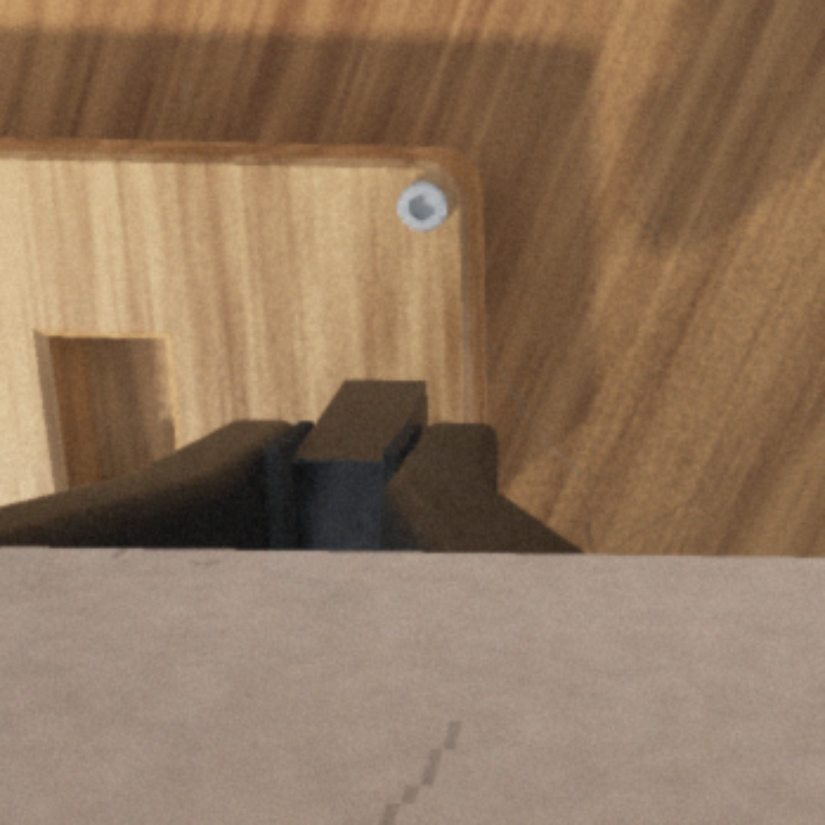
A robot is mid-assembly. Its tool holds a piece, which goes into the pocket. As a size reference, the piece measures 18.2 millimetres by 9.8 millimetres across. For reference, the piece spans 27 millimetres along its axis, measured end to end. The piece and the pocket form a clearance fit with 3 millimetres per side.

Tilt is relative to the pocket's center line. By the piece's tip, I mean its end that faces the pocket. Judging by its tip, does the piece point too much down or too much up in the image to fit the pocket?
up
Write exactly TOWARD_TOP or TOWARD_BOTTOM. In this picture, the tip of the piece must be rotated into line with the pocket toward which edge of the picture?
TOWARD_BOTTOM
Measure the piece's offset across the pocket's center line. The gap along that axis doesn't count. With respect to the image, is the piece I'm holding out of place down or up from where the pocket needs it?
up
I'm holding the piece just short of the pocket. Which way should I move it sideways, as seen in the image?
Left.
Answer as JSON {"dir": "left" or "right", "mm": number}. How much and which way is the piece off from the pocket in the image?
{"dir": "right", "mm": 41.2}
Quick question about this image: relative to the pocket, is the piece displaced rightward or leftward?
It's displaced rightward.
